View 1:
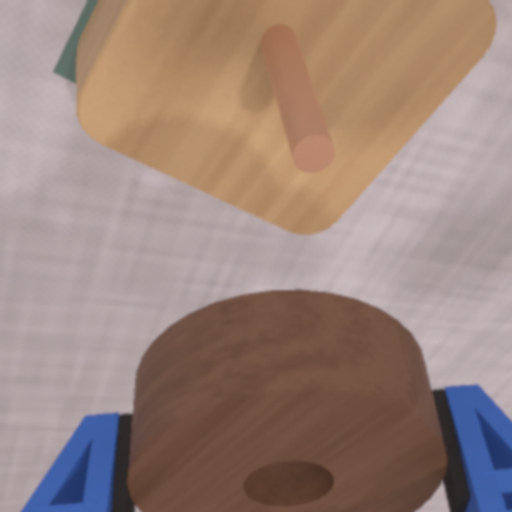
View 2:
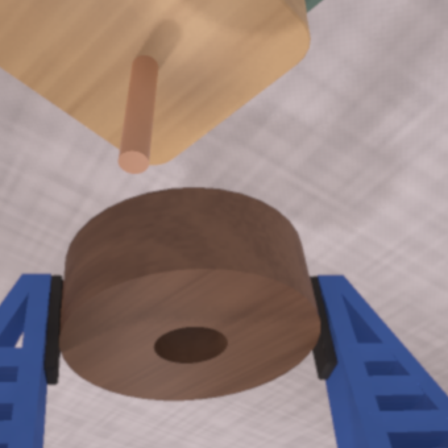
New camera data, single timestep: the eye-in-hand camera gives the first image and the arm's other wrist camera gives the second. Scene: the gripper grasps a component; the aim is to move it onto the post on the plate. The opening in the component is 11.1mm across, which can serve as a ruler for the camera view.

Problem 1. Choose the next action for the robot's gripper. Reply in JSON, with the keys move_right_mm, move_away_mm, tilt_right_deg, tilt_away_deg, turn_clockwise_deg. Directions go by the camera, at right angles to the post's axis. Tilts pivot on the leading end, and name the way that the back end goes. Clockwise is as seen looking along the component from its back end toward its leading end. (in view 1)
{"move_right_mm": 12.6, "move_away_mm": -9.1, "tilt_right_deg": 6, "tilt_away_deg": 0, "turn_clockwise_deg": 0}
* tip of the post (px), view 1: (313, 154)
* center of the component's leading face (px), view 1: (281, 389)
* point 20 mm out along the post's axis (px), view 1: (341, 242)
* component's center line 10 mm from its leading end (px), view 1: (286, 453)
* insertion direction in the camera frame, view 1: [-0.16, -0.78, 0.61]
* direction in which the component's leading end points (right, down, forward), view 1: [-0.07, -0.79, 0.60]
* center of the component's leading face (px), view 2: (184, 268)
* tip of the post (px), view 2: (133, 162)
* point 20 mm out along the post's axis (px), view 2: (124, 235)
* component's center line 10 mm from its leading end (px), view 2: (188, 320)
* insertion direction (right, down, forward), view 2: [0.03, -0.79, 0.61]
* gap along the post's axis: 34.8 mm
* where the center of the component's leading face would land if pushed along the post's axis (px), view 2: (190, 127)
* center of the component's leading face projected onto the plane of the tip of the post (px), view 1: (247, 221)
